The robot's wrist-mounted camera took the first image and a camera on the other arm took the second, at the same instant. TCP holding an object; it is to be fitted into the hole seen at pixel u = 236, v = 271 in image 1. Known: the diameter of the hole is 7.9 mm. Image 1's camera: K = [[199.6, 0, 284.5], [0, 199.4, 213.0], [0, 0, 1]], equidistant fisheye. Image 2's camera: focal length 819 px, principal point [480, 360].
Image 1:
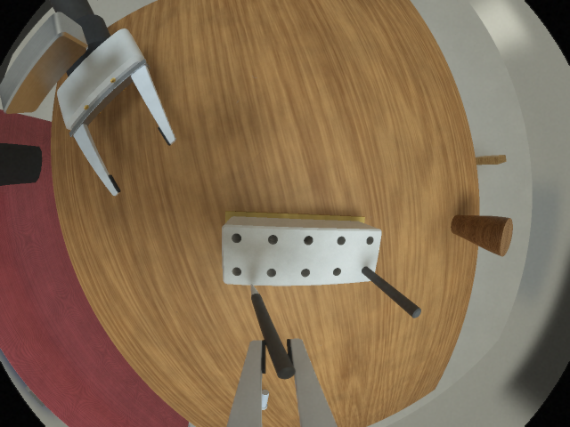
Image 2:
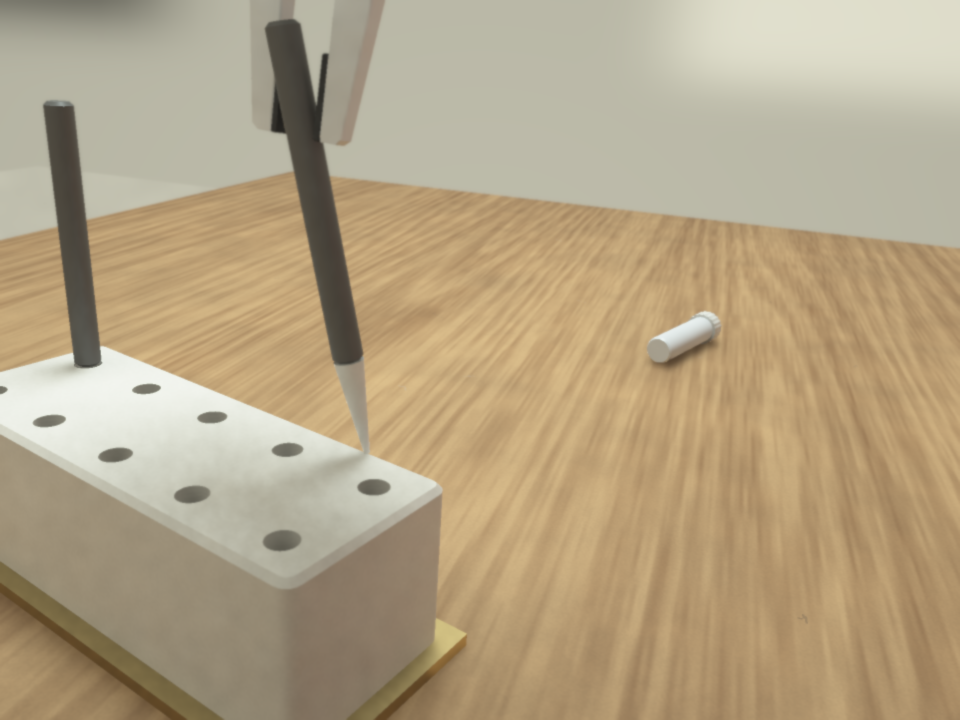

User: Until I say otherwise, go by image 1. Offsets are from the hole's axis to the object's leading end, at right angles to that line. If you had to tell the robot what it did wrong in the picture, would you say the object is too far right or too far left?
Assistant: I'd say it's too far right.
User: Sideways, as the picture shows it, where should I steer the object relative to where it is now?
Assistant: Further left
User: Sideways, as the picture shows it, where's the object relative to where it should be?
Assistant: Too far right
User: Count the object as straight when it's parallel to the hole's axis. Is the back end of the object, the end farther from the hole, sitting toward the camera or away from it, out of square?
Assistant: Toward the camera
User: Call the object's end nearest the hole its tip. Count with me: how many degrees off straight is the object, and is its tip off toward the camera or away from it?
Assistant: 7 degrees, away from the camera.
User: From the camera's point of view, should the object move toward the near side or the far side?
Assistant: Toward the near side.
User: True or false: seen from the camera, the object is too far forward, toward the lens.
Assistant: False
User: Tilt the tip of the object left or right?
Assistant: Right
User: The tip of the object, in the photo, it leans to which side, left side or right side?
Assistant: left
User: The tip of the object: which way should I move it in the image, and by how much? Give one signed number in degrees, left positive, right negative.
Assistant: -9°
